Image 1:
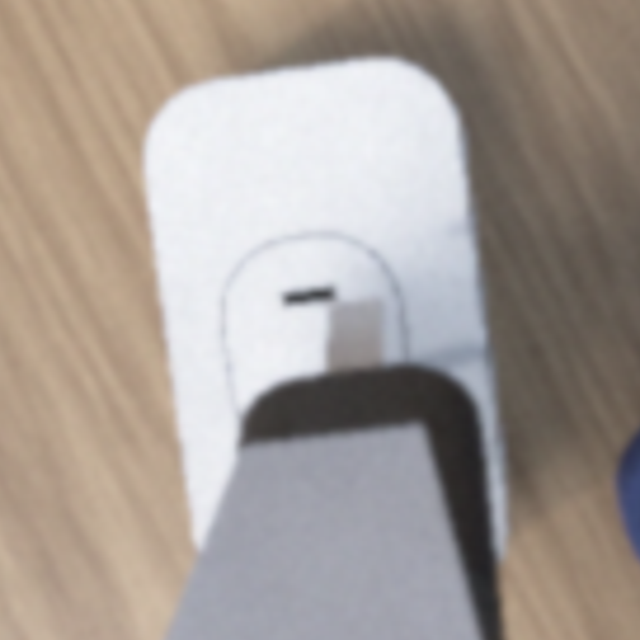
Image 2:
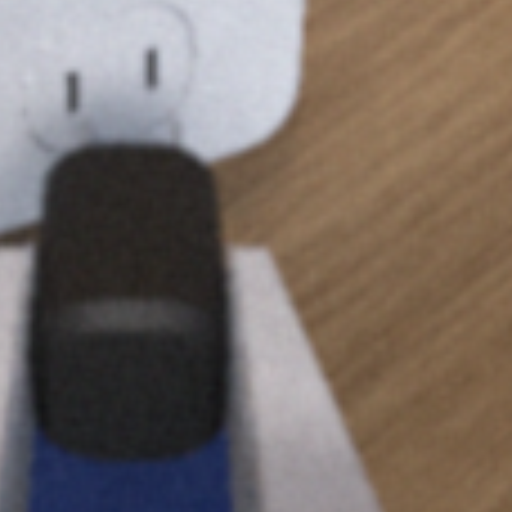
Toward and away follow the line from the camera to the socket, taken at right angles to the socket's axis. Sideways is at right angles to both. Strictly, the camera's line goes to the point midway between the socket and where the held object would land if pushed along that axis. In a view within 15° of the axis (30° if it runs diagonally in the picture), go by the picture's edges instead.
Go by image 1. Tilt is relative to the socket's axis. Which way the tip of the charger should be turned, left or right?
It should be turned to the right.
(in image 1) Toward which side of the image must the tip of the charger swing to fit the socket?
Right
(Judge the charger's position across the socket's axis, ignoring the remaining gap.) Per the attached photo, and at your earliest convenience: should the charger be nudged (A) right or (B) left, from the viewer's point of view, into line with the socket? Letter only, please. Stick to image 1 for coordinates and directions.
B
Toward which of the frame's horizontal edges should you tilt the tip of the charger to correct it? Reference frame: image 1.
Toward the bottom edge
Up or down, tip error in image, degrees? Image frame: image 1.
Up 29°
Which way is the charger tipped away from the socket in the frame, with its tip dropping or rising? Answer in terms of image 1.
rising
